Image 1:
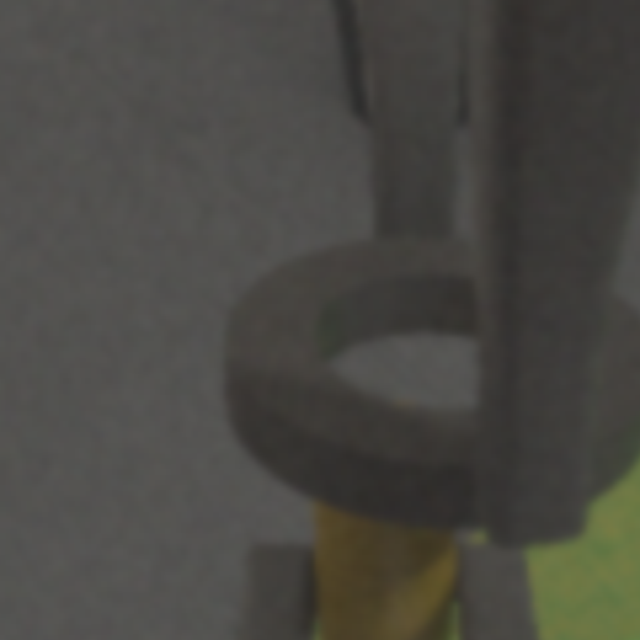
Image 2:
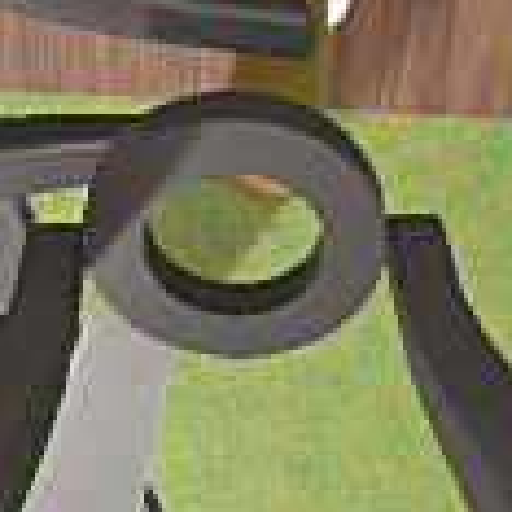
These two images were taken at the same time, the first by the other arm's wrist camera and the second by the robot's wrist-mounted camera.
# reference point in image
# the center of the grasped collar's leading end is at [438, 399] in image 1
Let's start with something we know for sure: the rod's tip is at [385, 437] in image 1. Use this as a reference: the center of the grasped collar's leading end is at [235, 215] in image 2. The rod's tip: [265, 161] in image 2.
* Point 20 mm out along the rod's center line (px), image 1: [384, 268]
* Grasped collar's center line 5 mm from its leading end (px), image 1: [442, 354]
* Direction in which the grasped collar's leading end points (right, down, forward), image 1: [-0.07, 0.78, 0.63]
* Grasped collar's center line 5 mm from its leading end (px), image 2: [234, 238]
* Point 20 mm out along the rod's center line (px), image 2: [253, 245]
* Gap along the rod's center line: 7 mm
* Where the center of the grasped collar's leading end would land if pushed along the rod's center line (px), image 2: [240, 188]
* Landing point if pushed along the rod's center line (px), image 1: [436, 455]
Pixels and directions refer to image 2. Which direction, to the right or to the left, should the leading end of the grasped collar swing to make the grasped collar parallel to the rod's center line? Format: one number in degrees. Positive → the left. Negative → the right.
-4
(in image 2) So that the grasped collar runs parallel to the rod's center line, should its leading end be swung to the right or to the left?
Right
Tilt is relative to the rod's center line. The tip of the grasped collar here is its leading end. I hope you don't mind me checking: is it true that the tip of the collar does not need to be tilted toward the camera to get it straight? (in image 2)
Yes
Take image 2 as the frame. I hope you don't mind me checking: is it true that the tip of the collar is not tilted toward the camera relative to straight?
No
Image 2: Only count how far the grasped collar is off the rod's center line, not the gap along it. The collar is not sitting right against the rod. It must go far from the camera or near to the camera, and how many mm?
Near to the camera, by 5 mm.
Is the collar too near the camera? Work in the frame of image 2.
No
